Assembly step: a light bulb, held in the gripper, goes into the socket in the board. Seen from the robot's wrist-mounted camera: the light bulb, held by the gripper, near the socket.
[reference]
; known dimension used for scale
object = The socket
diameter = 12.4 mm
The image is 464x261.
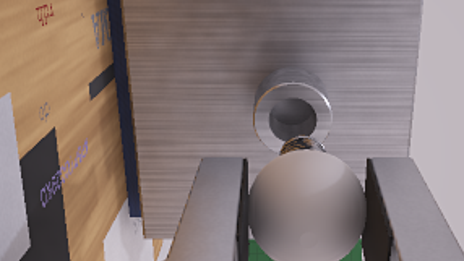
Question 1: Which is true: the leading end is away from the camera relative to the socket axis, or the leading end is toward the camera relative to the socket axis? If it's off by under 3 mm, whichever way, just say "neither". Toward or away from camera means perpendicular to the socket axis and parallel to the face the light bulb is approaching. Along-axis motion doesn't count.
away

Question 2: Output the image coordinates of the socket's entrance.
(292, 120)

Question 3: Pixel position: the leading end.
(302, 156)

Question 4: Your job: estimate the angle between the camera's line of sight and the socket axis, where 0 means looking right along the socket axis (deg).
22°

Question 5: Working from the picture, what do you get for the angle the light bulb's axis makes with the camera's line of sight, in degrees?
24°

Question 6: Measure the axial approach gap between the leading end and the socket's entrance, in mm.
11.0 mm

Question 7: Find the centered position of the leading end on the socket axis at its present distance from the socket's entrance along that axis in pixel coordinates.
(293, 137)

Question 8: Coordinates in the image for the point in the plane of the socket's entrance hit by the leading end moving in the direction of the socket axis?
(301, 138)
